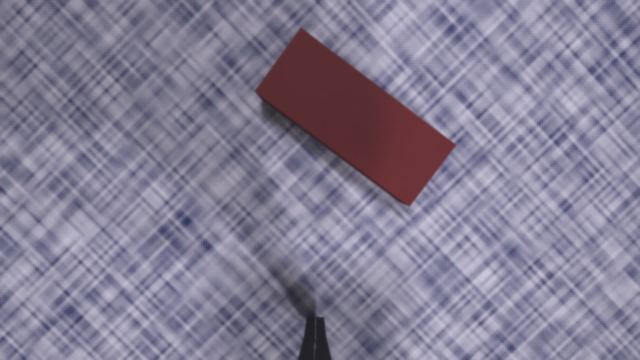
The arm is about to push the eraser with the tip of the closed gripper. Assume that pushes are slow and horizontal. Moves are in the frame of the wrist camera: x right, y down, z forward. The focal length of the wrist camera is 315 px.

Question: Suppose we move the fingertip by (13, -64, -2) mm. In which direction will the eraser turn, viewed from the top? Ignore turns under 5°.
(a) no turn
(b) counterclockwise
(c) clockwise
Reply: b
